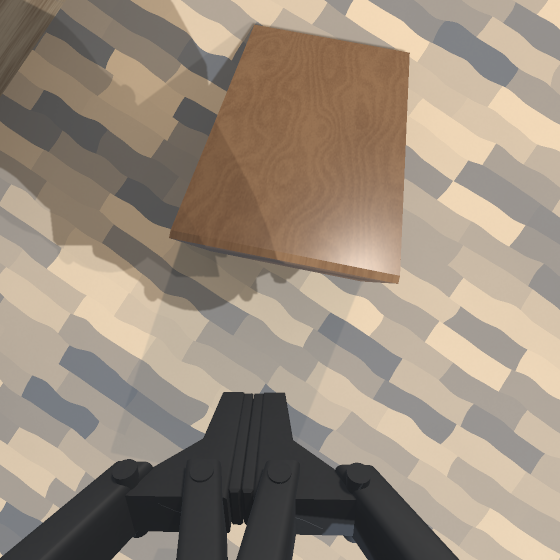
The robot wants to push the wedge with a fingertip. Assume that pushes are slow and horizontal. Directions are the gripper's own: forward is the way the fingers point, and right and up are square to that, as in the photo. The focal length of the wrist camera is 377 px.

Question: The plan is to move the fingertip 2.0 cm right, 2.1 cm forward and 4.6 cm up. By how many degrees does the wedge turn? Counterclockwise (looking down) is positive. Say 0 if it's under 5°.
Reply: 14

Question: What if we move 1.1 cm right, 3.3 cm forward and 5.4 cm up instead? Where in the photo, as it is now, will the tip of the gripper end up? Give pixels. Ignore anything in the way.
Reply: [295, 175]

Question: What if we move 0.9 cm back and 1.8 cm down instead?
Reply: [254, 485]
